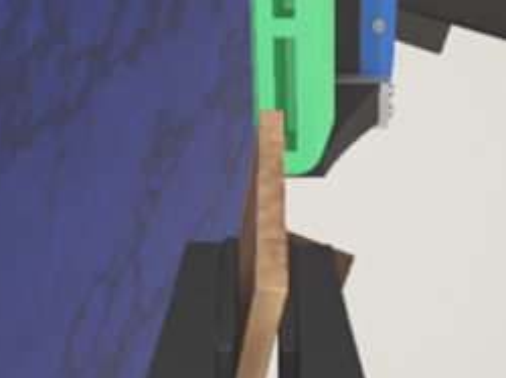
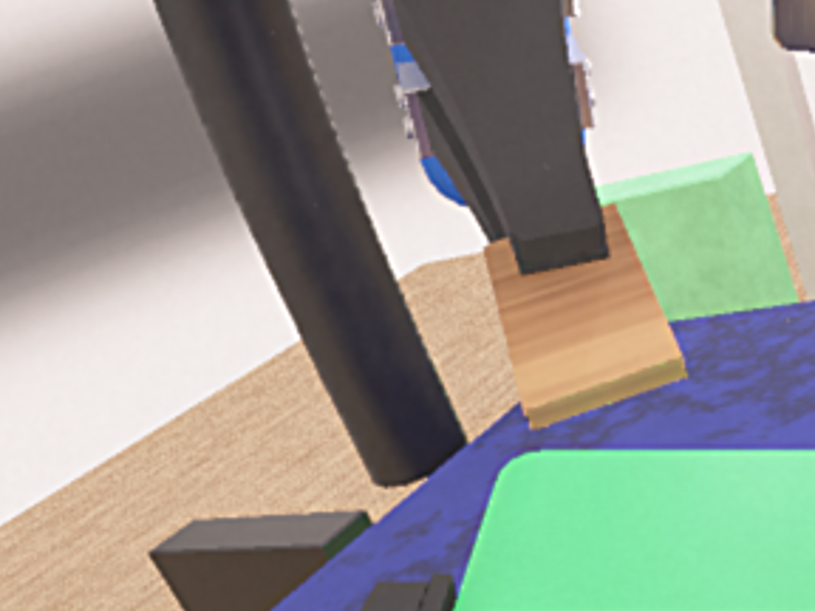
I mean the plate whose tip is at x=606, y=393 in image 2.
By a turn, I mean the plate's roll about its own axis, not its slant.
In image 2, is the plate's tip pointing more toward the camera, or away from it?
Toward
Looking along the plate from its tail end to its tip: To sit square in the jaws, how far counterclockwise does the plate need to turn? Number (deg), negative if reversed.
8
